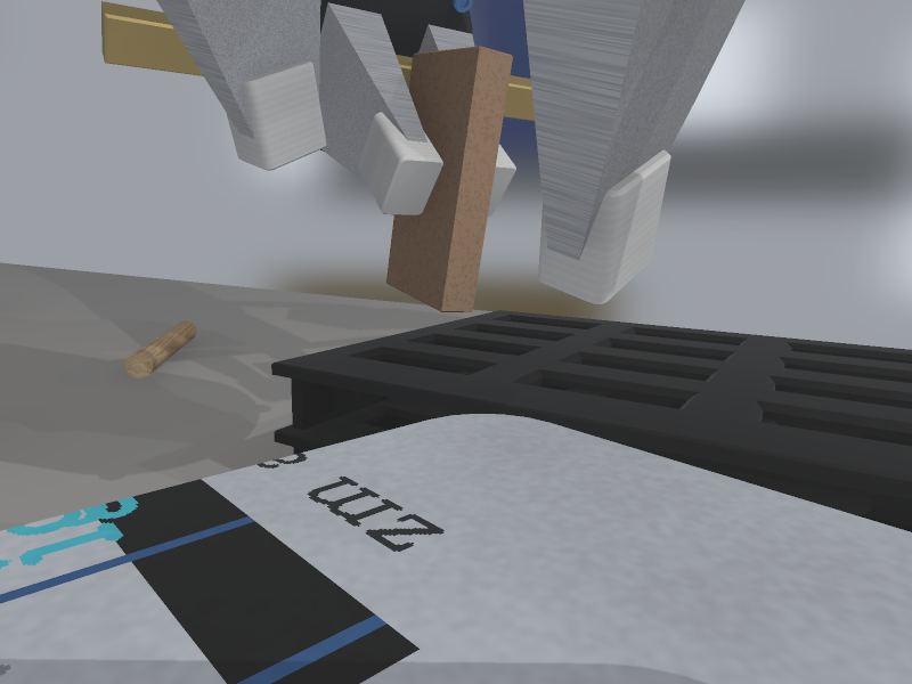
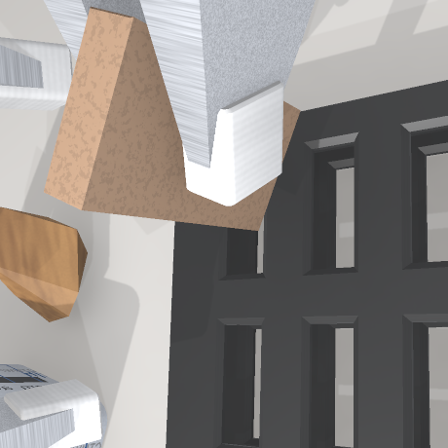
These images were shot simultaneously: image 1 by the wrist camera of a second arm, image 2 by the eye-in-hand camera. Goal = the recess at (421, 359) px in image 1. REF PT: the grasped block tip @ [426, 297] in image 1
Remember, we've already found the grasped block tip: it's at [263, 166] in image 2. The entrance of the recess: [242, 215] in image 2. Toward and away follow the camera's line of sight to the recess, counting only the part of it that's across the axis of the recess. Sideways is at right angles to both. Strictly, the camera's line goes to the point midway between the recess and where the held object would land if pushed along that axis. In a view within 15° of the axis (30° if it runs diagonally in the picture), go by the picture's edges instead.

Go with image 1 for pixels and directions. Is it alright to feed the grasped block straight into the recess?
Not yet. Swing the grasped block's back end 7.2° left and 5.6° farther from the camera, pivoting on its tip. Turn it 25.3° counterclockwise, as seen from its back end. Shift the grasped block 1.2 mm left and 13.7 mm closer to the camera. Then push it straight in.
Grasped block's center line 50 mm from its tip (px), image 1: [457, 73]
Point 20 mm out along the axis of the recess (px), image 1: [421, 268]
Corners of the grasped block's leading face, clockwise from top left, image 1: [386, 283], [414, 284], [472, 312], [441, 312]
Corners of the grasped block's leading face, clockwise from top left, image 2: [268, 101], [301, 110], [259, 231], [229, 218]
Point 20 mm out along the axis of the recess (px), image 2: [197, 193]
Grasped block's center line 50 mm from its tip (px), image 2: [104, 115]
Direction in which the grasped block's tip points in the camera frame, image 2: [0.51, -0.04, 0.86]
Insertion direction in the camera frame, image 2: [0.51, 0.12, 0.85]
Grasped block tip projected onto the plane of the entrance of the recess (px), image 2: [287, 182]
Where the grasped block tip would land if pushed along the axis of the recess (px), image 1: [426, 347]
